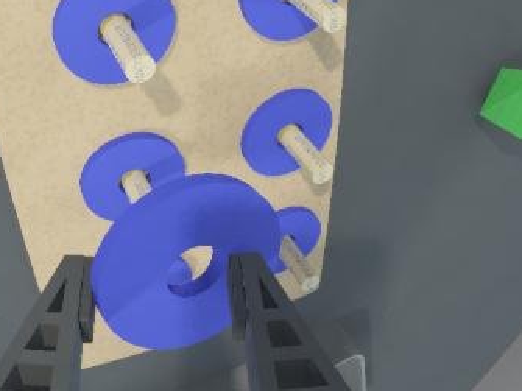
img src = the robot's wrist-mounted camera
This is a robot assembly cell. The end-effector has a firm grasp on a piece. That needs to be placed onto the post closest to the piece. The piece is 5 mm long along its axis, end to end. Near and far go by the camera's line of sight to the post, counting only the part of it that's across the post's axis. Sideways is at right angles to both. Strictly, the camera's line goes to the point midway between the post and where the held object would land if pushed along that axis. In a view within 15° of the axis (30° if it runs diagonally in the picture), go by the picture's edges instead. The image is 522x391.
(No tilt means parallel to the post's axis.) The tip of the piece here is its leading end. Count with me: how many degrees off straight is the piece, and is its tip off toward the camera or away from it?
7 degrees, away from the camera.

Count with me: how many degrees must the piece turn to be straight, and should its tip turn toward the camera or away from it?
7 degrees, toward the camera.

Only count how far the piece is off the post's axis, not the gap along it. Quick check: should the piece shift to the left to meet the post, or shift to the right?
It should shift to the right.

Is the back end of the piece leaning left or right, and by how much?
Right, 9°
